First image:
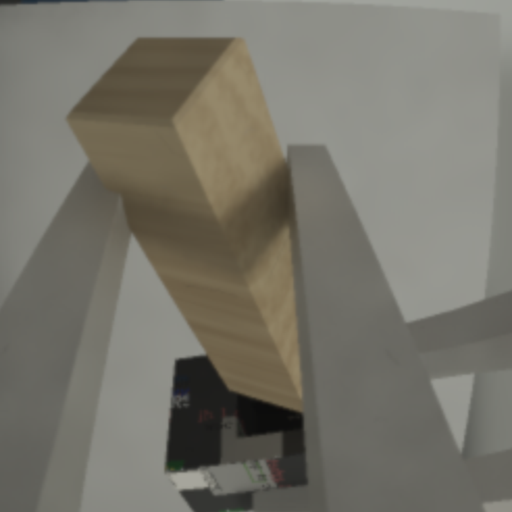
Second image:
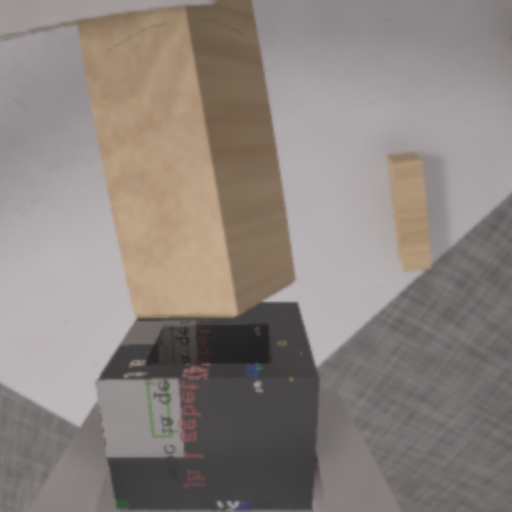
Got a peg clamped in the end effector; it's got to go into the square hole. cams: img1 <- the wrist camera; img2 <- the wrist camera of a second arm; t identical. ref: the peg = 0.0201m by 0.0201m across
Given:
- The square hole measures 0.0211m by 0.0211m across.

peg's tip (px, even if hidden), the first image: [286, 366]
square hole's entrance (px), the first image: [279, 396]
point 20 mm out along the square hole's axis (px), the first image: [259, 343]
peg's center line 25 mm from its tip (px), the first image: [258, 305]
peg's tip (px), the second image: [217, 300]
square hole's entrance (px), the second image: [211, 342]
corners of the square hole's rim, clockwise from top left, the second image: [163, 326], [268, 324], [271, 363], [143, 365]
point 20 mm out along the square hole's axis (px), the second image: [207, 232]
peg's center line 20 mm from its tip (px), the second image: [196, 183]
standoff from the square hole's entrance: 8.9 mm
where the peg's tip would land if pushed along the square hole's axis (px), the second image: [219, 349]
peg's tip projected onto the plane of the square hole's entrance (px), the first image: [293, 388]
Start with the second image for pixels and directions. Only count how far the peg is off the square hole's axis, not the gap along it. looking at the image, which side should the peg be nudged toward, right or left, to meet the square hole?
left
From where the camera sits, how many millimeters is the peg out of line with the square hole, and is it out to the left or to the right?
1.3 mm, to the right
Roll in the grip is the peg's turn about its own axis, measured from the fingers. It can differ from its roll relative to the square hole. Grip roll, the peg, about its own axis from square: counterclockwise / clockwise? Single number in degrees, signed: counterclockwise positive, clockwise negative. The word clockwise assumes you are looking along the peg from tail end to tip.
-27
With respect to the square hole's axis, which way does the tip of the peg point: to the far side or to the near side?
near side
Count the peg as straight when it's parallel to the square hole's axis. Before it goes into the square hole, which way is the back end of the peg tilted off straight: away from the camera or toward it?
The back end is tilted 2° away from the camera.
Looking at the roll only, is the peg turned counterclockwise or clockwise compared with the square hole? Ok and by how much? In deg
29 deg clockwise
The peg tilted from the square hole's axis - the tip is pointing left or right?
right
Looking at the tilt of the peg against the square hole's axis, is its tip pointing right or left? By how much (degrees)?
8 deg right
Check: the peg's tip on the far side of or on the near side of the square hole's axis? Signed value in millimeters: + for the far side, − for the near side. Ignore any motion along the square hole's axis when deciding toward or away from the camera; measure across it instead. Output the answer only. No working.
-3.8
